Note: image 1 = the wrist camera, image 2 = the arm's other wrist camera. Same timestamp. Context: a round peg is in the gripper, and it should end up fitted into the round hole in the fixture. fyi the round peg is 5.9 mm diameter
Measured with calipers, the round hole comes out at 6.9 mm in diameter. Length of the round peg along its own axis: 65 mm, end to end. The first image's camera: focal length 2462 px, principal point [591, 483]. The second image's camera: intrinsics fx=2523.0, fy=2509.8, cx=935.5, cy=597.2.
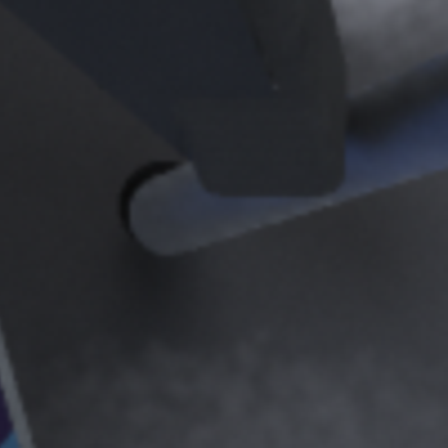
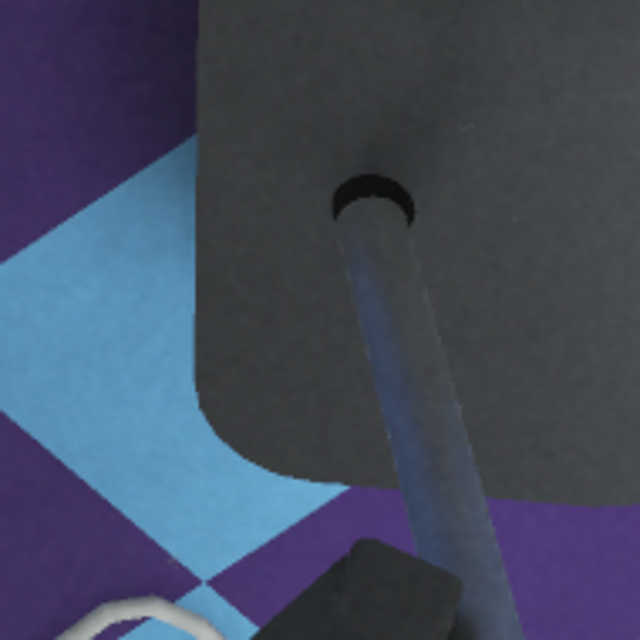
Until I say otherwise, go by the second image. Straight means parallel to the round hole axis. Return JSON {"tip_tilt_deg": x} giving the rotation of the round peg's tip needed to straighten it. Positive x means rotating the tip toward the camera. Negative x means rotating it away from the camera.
{"tip_tilt_deg": -3}
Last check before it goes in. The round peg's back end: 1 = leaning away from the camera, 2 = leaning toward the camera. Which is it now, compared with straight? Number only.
1
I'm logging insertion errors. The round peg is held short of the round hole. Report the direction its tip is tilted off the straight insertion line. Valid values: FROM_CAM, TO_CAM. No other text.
TO_CAM
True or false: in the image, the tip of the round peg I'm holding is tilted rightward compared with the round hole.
False
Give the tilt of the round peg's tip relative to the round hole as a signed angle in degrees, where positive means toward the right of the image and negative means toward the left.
-13°
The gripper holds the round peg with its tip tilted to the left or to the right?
The tip is tilted to the left.
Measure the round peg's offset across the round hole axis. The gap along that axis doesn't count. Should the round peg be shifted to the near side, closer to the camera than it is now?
Yes
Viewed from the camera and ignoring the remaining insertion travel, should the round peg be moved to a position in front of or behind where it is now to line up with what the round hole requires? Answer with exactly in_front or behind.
in_front
